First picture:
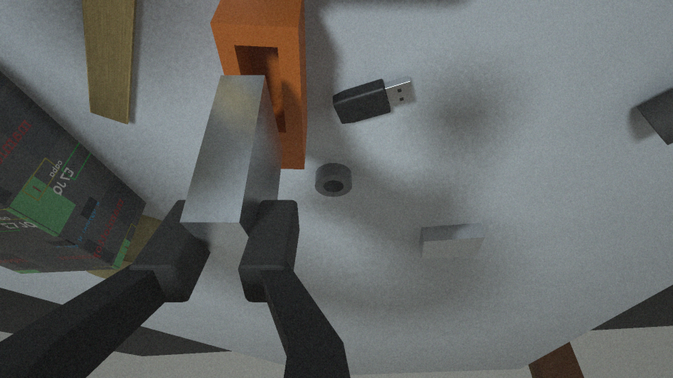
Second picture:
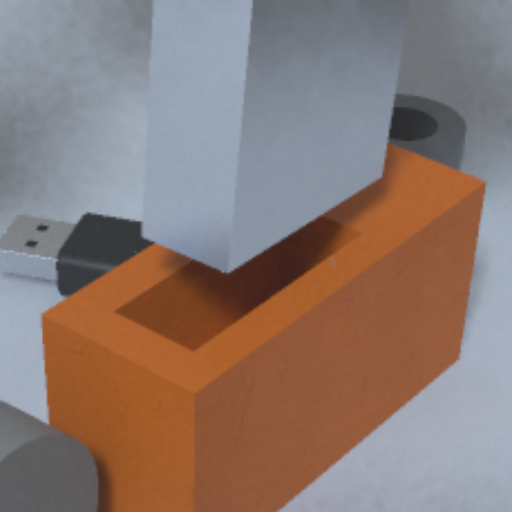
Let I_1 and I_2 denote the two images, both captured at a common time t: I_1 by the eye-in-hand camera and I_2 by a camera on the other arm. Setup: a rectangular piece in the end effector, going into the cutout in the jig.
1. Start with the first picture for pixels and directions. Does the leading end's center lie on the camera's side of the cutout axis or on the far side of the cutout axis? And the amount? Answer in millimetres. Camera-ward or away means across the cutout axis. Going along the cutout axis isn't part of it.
far side, 3.0 mm

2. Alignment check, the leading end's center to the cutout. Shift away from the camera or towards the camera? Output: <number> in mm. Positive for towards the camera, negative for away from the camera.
3.0

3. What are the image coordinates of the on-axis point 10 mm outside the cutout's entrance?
[260, 113]

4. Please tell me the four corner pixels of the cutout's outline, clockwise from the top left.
[234, 45], [277, 47], [286, 132], [253, 131]

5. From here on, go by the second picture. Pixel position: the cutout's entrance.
[243, 270]

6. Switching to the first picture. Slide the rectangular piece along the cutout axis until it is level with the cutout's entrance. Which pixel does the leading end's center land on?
[260, 100]

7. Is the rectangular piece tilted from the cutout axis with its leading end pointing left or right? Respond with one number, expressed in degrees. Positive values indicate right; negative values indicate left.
-1

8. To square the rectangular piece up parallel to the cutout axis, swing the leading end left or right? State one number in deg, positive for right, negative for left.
1

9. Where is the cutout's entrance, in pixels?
[263, 94]

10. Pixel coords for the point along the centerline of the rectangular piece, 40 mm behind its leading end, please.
[238, 220]

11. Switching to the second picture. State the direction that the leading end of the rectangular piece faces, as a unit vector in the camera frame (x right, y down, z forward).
[-0.09, 0.77, 0.63]

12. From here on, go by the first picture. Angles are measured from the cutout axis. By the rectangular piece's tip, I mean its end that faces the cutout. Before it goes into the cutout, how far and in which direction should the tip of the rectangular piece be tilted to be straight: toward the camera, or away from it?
5° away from the camera

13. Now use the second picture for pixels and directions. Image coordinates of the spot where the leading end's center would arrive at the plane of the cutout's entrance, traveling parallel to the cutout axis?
[264, 267]

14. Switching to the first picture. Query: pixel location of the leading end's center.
[256, 118]

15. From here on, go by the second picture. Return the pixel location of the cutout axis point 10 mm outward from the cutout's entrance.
[245, 206]

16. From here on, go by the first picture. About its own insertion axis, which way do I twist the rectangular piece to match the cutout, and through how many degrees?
Clockwise, through 3 degrees.

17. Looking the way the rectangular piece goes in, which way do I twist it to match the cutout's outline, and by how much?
Clockwise, 3°

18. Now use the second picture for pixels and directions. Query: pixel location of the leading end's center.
[267, 205]

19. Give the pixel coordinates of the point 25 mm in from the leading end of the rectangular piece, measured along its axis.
[287, 20]
